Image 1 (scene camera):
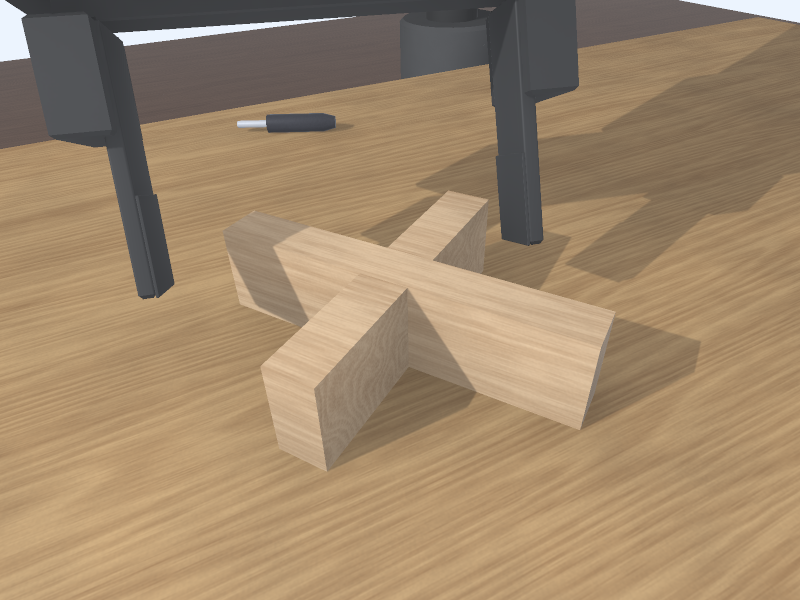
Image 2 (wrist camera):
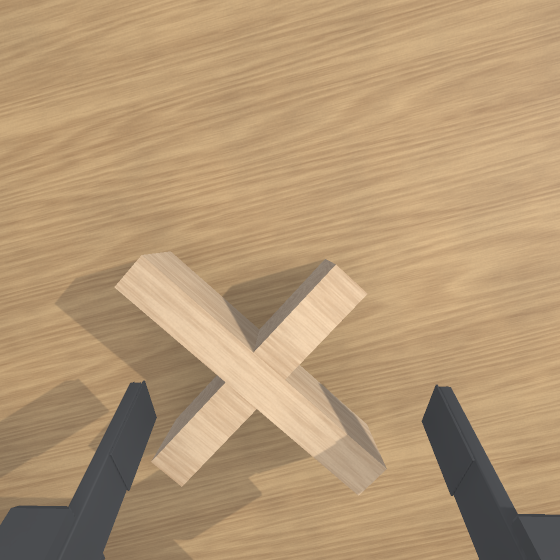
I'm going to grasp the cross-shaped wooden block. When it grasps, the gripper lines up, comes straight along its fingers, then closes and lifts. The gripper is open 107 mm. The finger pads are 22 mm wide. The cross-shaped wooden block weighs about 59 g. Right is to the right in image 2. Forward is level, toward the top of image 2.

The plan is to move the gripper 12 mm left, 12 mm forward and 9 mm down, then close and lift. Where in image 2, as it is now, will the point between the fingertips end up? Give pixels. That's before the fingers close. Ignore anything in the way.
(259, 362)

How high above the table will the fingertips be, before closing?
17 mm

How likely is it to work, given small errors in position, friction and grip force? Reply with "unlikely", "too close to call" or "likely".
likely
